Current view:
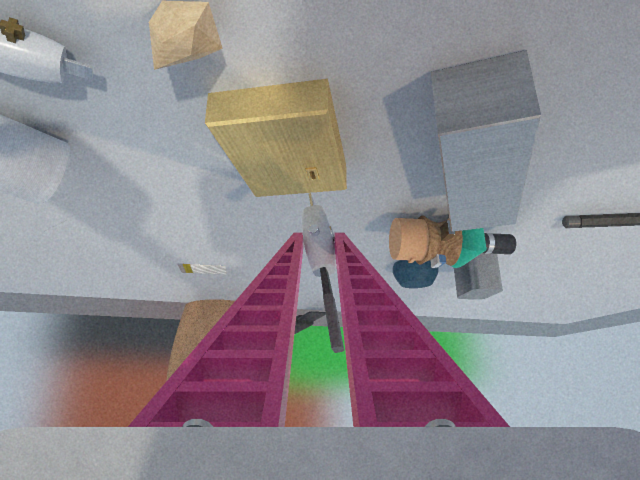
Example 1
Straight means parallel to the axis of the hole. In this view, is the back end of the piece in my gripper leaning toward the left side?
No
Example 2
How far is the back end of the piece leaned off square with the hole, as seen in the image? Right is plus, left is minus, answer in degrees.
8.6°
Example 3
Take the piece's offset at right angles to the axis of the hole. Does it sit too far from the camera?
Yes.
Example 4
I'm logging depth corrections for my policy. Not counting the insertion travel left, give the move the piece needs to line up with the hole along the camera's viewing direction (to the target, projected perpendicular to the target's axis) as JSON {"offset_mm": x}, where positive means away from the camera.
{"offset_mm": -5.3}
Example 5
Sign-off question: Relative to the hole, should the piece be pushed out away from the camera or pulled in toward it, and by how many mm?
In toward the camera, 5.3 mm
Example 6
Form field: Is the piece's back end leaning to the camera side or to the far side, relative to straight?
The back end leans 8.3° to the camera side.
